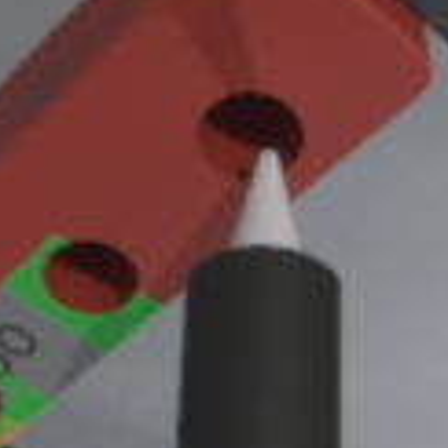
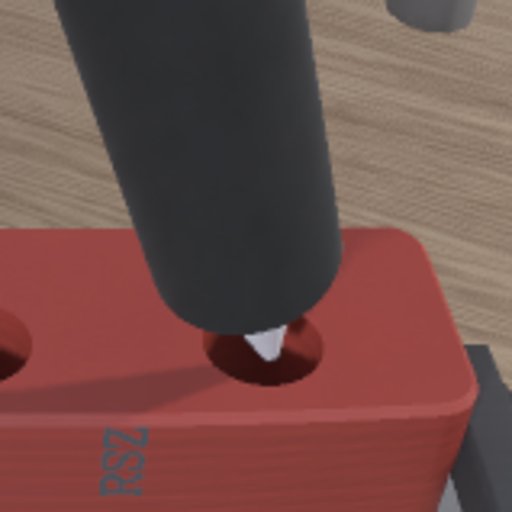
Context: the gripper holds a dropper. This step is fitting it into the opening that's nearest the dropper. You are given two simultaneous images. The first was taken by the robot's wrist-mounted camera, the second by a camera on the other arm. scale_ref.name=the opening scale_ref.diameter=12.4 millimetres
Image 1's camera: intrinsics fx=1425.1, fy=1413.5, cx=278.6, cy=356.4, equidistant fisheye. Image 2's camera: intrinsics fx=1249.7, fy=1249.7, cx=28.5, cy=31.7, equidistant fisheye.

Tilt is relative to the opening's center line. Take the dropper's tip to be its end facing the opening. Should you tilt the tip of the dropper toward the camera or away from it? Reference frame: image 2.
toward
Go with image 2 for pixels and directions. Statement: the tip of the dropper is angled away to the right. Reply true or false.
true
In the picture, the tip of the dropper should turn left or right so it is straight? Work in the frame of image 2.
left
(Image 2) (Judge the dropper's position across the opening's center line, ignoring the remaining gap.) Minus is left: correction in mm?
-0.8 mm
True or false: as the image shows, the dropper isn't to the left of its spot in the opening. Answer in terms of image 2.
True
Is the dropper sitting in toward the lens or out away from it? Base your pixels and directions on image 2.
in
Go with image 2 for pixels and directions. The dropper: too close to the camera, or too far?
Too close
